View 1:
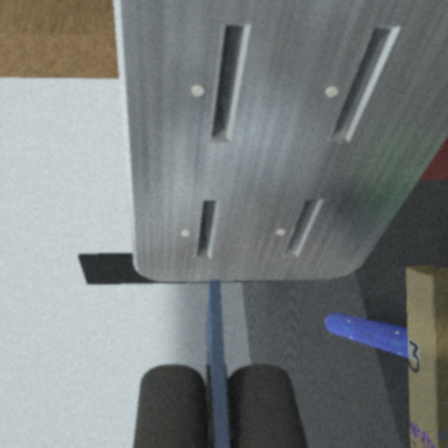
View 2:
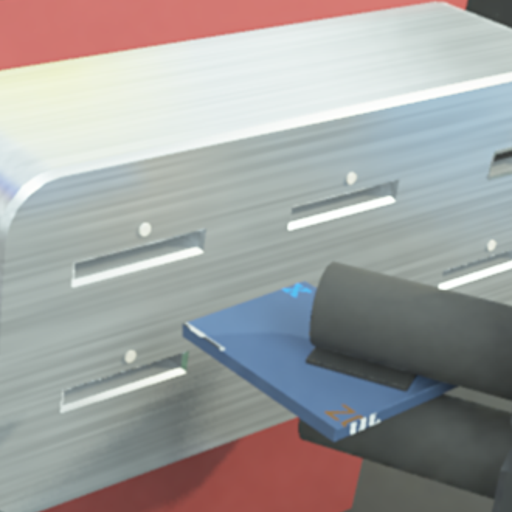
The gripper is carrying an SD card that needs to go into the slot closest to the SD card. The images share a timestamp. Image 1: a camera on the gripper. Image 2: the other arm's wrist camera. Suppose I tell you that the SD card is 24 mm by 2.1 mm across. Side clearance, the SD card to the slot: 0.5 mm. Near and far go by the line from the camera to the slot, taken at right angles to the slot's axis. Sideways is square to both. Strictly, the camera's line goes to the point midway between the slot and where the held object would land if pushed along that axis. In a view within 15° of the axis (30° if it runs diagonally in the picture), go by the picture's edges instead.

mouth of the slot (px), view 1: [206, 232]
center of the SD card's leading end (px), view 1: [212, 306]
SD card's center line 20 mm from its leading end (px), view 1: [216, 412]
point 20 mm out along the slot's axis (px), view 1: [212, 311]
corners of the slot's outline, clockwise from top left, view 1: [203, 202], [217, 202], [208, 257], [196, 258]
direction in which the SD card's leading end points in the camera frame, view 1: [0.00, -0.73, 0.68]
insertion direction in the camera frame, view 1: [-0.04, -0.74, 0.68]
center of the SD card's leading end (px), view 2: [244, 307]
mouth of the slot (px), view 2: [140, 256]
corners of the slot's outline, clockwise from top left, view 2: [77, 265], [202, 233], [200, 249], [75, 282]
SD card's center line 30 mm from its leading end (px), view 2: [390, 400]
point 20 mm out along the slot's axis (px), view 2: [220, 314]
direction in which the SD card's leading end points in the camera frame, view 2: [-0.56, -0.41, 0.72]
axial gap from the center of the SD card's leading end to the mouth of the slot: 21 mm
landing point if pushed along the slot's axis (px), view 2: [161, 249]
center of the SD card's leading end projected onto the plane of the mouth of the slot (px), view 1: [205, 223]

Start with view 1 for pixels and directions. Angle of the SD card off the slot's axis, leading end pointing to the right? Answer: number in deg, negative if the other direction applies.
2

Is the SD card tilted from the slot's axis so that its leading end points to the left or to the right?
right

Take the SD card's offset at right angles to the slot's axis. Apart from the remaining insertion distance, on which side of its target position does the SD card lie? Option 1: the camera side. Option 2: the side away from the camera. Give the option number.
1

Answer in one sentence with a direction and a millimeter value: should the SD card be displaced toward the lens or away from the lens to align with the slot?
It should be displaced 4 mm away from the lens.

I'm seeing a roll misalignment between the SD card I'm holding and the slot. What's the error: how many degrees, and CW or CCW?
3° CCW

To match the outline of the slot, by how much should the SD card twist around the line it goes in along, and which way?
Clockwise, 3°.

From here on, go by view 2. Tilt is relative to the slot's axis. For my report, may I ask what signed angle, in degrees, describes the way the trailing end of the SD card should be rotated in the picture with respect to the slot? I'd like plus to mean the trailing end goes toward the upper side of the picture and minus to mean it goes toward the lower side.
-2°

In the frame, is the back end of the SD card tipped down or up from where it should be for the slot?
up
